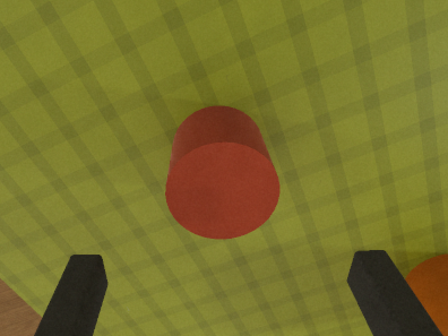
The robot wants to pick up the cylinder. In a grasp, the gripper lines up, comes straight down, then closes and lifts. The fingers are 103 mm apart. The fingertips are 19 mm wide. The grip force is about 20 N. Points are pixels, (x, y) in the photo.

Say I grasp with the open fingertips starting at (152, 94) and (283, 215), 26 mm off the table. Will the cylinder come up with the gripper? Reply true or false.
true
